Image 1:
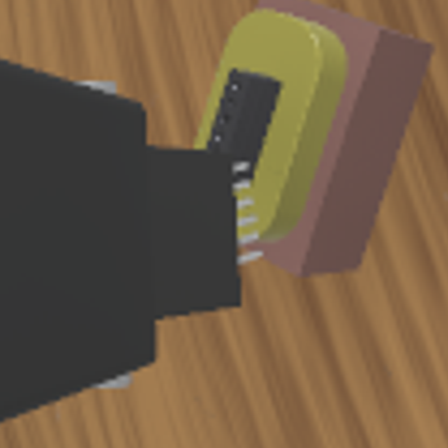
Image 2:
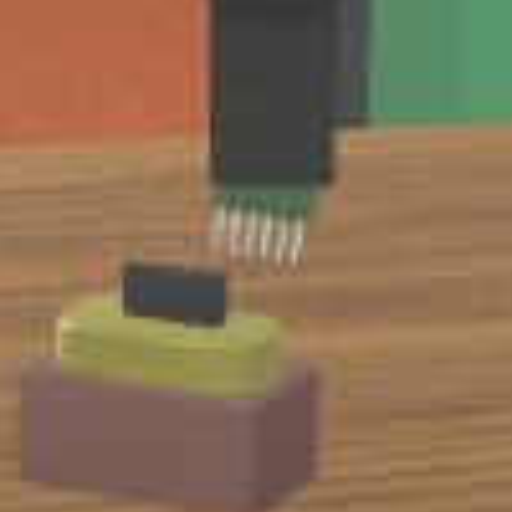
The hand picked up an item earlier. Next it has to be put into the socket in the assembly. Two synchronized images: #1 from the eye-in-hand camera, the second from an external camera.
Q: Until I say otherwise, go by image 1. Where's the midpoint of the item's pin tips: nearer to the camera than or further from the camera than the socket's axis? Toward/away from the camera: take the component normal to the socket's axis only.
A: Nearer
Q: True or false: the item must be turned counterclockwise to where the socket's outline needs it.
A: False
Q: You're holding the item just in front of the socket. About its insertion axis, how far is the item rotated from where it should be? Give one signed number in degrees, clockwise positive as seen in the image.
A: -25°
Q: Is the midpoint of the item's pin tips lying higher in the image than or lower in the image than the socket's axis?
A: Lower
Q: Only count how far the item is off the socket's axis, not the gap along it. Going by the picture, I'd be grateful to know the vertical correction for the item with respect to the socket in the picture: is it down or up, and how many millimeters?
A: Up, 11.9 mm
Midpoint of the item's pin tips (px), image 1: (252, 209)
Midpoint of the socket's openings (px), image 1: (223, 126)
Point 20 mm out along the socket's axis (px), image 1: (129, 117)
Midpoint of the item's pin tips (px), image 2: (254, 253)
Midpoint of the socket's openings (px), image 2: (175, 269)
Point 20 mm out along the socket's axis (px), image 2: (176, 148)
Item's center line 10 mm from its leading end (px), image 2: (265, 195)
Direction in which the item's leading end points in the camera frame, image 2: [-0.19, 0.94, 0.29]
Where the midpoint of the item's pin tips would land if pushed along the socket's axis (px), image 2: (254, 261)
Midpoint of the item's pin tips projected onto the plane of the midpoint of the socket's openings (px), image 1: (257, 209)
